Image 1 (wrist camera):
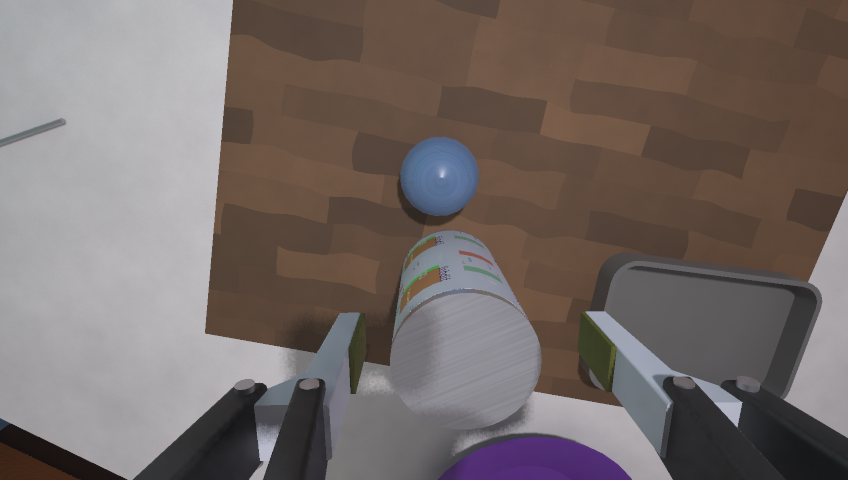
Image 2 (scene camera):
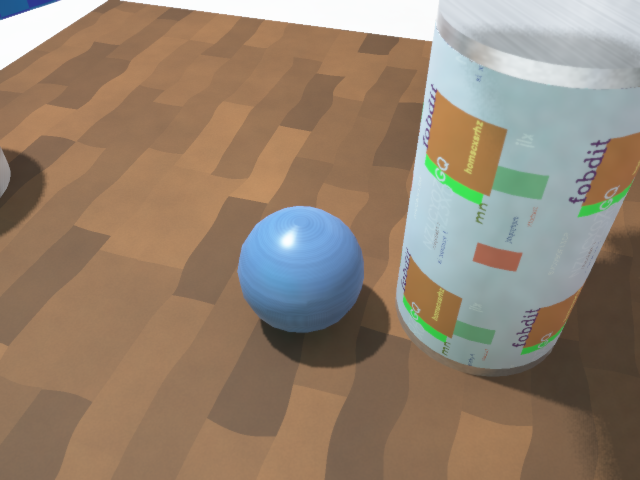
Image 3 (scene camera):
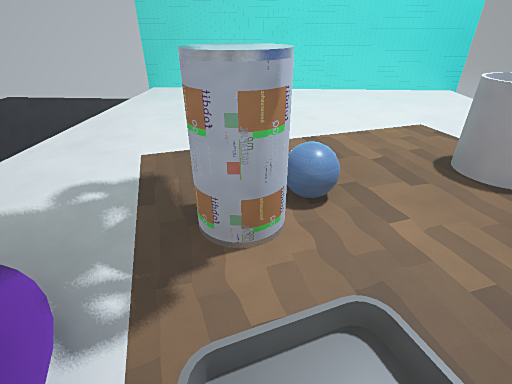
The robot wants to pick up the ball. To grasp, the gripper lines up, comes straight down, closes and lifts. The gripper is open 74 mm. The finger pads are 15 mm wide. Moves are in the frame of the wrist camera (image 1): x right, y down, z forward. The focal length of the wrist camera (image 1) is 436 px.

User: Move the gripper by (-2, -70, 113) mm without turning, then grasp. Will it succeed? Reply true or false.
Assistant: true

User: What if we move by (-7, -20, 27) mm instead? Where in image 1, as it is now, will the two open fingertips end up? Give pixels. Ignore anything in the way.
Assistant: (357, 269) and (538, 268)

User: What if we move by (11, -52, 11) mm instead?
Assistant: (399, 187) and (598, 186)

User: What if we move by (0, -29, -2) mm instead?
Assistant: (364, 249) and (580, 248)

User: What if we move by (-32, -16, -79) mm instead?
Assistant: (105, 336) and (552, 334)
